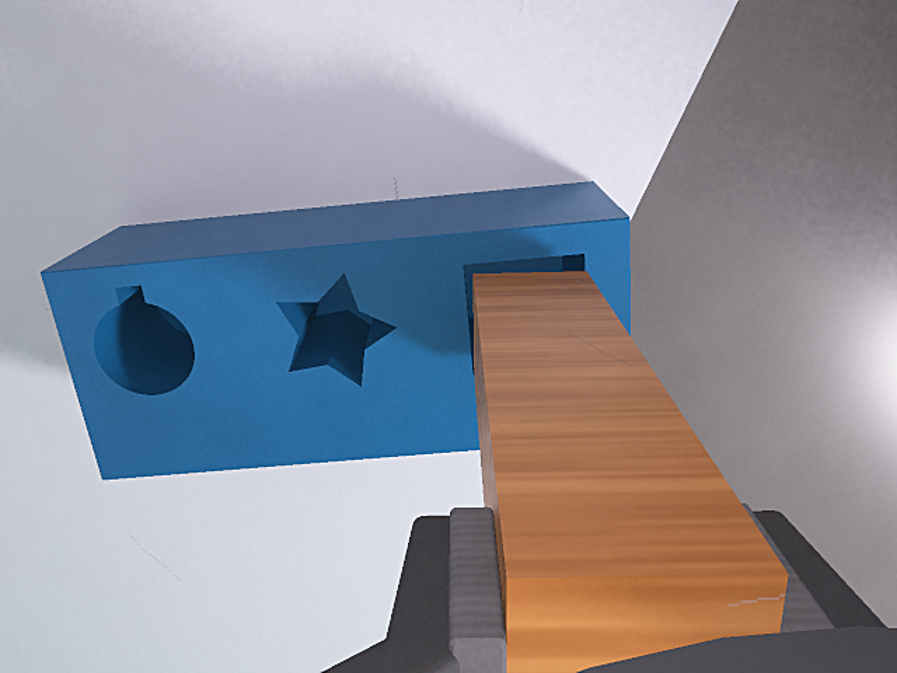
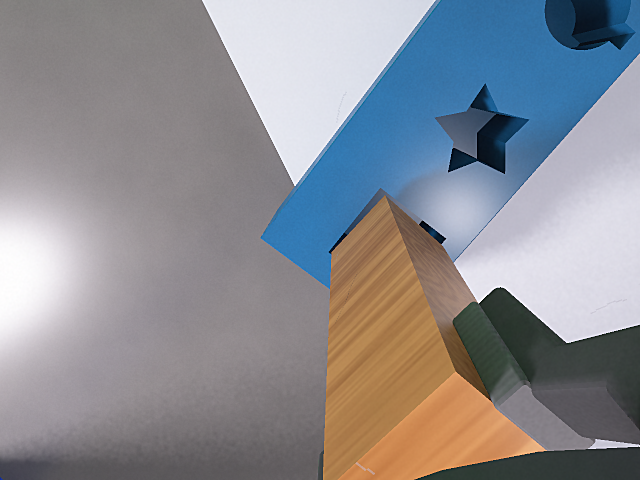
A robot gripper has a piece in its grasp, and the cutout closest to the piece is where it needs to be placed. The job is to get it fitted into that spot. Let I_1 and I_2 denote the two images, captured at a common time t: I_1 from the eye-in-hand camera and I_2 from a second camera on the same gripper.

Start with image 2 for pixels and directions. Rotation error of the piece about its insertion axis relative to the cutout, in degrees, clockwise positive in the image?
+4
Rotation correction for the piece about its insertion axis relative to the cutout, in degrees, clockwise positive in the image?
-4
